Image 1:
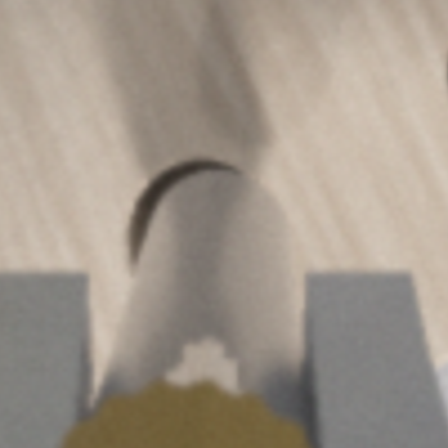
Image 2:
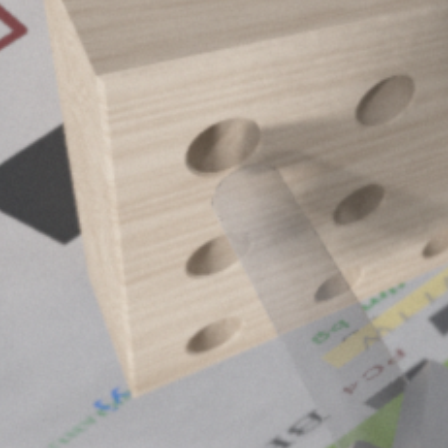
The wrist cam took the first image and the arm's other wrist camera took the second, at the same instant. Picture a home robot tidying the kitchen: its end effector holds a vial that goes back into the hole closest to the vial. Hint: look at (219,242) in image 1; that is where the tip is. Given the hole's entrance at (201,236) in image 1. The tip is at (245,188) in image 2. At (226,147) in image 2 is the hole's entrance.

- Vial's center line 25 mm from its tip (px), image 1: (211,317)
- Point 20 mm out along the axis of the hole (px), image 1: (202,284)
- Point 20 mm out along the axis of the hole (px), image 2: (274,235)
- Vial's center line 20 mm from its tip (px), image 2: (296,278)
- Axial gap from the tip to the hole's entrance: 8 mm
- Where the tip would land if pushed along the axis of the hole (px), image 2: (226,154)
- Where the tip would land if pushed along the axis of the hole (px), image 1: (218,225)
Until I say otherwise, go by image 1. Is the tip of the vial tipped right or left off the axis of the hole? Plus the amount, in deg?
Right, 2°
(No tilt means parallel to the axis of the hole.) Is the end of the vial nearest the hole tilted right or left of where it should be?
right
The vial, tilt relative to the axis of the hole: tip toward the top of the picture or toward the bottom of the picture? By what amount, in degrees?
Up, 1°
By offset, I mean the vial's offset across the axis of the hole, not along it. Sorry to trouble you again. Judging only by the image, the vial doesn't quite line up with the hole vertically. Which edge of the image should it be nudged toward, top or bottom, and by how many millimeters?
Bottom, 1 mm
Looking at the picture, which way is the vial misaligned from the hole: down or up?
Up
